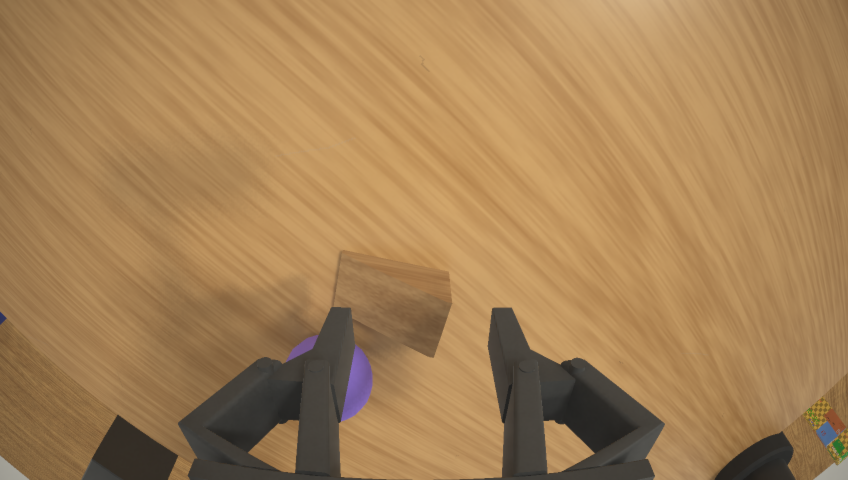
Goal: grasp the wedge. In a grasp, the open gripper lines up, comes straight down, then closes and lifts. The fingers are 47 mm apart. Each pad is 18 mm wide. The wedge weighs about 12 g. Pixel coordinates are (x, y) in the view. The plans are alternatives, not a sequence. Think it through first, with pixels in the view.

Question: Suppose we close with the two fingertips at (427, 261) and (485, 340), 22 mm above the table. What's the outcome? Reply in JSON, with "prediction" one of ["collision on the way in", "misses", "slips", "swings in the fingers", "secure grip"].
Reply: Way in: clear.
The fingers overlap it by 3 mm from their tips.
They meet a corner or a slope.
That's too steep for friction to hold.
Answer: {"prediction": "slips"}

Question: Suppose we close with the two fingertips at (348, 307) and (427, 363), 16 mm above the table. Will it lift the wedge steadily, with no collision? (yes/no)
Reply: Way in: clear.
The fingers overlap it by 8 mm from their tips.
They meet a corner or a slope.
That's too steep for friction to hold.
Answer: no
